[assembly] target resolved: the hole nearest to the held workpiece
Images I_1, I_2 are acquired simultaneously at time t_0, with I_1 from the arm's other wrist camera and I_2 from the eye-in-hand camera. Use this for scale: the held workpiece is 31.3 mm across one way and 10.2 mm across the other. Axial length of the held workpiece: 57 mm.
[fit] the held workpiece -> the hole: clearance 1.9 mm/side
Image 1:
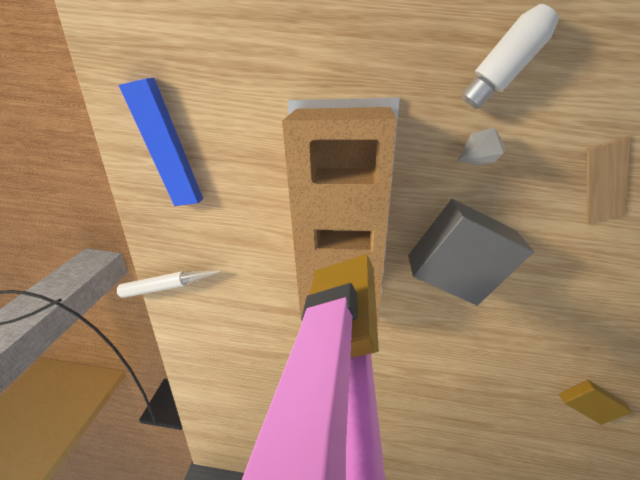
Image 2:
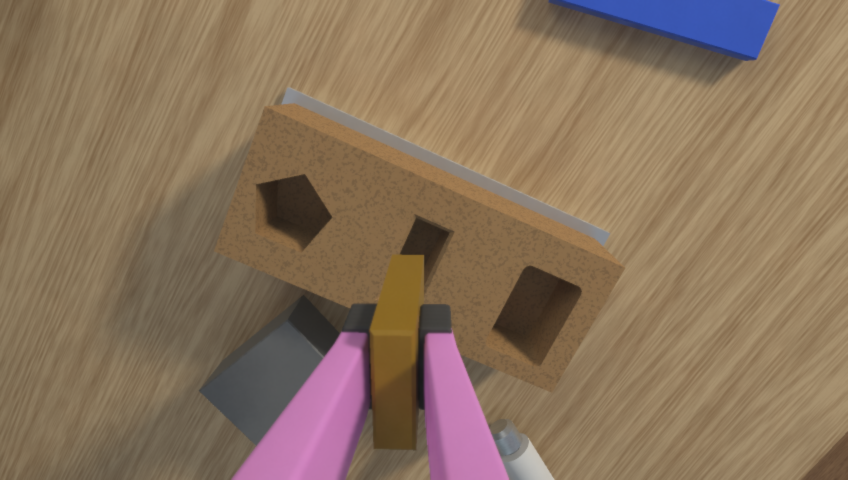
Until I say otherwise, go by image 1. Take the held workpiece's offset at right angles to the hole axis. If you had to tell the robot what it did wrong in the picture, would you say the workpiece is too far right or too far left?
I'd say it's too far right.
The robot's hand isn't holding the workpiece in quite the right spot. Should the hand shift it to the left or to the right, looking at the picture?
It should shift it to the left.
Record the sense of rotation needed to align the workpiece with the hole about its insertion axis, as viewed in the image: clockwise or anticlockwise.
clockwise
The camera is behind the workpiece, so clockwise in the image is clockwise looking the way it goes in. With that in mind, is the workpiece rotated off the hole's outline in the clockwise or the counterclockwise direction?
It's rotated off in the counterclockwise direction.
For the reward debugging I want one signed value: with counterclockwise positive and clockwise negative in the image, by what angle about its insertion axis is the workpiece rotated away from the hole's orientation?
24°
